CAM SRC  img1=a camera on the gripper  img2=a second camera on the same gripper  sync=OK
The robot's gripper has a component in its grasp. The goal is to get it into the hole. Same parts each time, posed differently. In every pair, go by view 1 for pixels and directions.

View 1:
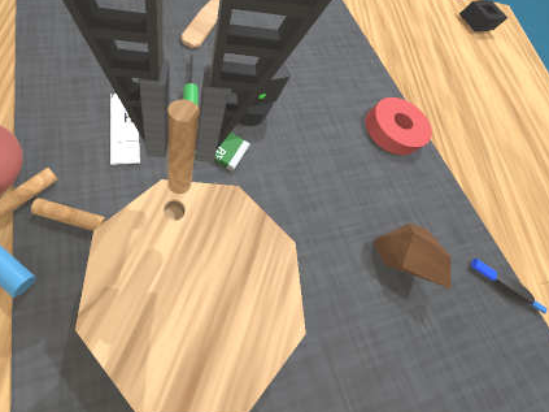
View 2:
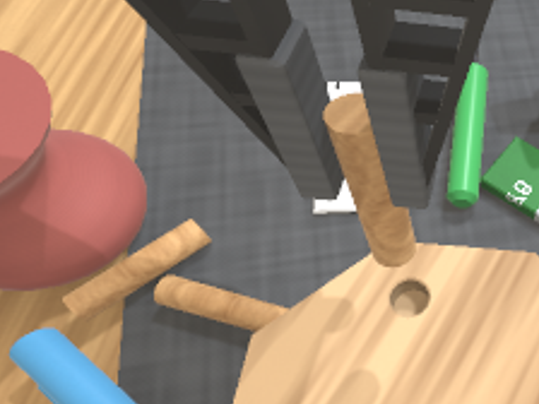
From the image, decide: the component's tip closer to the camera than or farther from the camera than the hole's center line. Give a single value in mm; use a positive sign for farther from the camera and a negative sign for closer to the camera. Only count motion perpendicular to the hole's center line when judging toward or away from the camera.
0.3
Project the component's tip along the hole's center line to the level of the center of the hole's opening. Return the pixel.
(174, 209)

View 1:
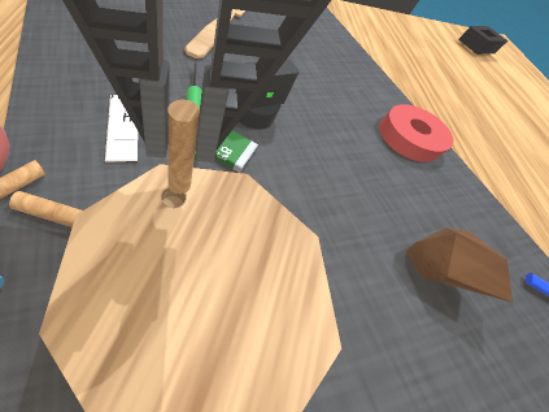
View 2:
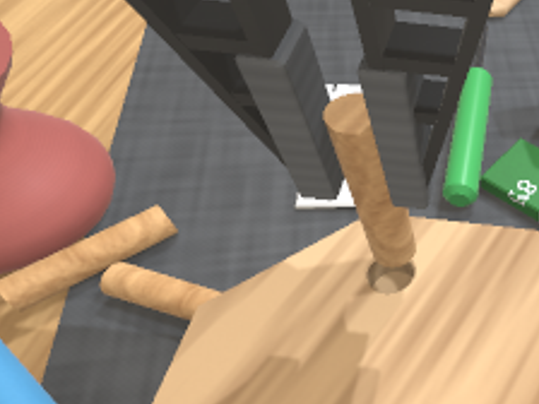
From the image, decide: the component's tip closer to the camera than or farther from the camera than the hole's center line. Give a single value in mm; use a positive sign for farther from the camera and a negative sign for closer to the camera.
0.8
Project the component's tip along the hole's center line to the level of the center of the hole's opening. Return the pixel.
(177, 195)

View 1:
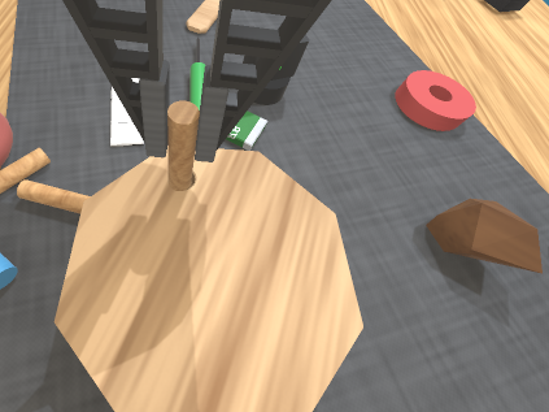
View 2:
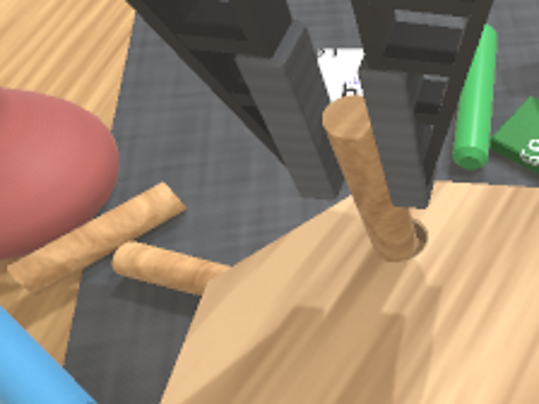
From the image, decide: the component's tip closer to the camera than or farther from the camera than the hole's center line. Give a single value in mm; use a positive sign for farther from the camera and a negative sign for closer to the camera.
-1.5
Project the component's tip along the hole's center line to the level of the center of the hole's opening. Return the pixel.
(179, 181)

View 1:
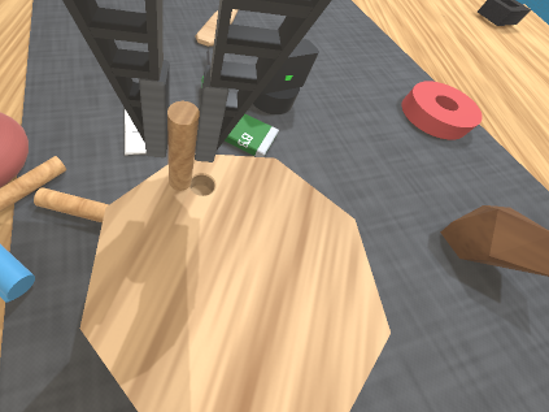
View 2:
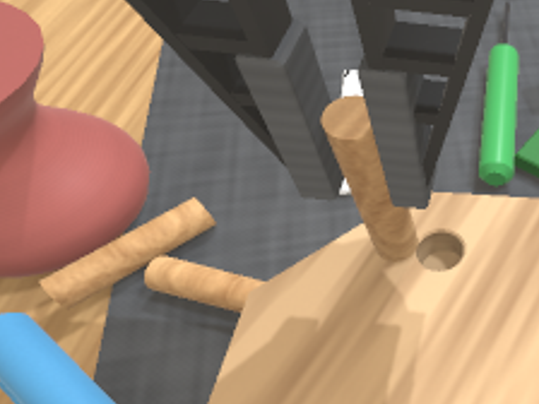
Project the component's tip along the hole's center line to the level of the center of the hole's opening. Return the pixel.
(180, 182)
